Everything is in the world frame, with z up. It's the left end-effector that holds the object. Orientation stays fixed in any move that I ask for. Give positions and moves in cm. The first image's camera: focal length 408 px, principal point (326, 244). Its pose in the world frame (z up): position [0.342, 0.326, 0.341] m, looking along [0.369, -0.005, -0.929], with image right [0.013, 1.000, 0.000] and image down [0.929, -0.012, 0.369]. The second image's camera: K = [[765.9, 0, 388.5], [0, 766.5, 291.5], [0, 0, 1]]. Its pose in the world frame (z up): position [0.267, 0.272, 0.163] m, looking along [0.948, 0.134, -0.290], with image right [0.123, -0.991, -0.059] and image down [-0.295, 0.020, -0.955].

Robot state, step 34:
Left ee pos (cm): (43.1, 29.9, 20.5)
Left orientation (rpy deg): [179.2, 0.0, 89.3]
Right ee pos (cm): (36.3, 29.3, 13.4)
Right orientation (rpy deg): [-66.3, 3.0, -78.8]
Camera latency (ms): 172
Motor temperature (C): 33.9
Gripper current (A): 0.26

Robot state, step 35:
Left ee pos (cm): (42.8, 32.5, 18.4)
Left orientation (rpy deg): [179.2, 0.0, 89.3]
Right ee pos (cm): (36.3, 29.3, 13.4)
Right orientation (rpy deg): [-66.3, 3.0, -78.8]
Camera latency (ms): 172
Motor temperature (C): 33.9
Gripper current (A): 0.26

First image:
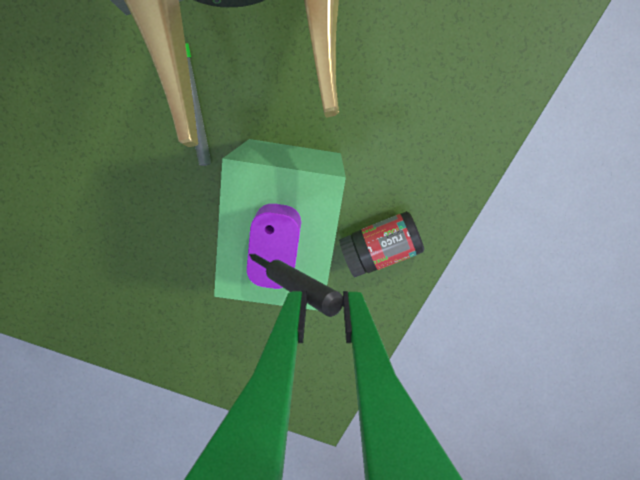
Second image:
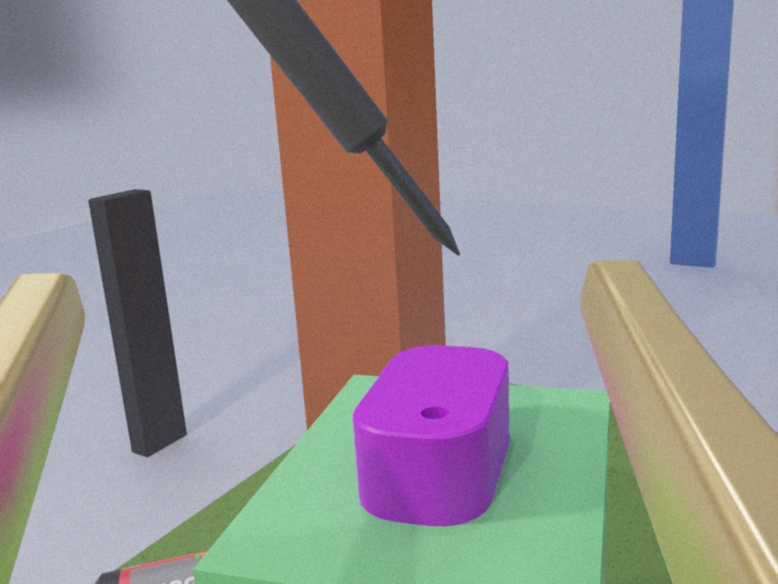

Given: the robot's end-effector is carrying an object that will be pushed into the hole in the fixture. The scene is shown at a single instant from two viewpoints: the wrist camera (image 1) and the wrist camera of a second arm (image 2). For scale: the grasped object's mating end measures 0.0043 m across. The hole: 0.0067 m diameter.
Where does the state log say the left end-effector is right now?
(42.8, 32.5, 18.4)
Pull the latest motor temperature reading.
33.9 C
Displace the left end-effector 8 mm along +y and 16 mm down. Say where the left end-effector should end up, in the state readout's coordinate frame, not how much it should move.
(42.8, 33.3, 16.8)
